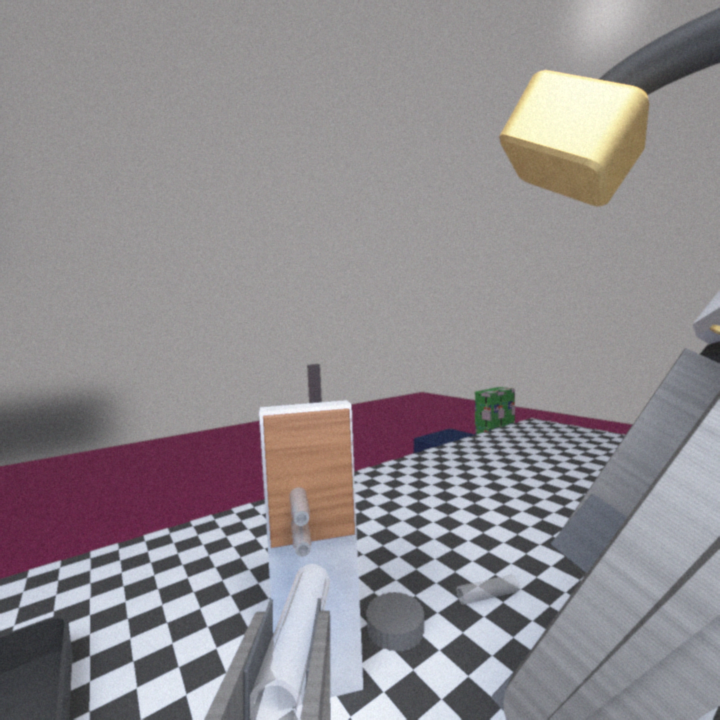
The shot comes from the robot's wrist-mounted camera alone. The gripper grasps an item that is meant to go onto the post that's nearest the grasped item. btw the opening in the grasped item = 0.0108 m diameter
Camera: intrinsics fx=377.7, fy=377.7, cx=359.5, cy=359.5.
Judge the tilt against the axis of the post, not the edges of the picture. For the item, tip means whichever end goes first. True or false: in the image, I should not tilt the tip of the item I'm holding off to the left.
False
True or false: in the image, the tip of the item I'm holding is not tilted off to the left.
True
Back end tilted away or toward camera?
toward
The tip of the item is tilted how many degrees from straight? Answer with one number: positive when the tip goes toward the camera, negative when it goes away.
-7°
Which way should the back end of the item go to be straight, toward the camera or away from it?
Away from the camera, by 7°.
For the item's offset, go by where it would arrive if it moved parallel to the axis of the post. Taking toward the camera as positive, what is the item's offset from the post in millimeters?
1.4 mm
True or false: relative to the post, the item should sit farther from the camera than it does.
True
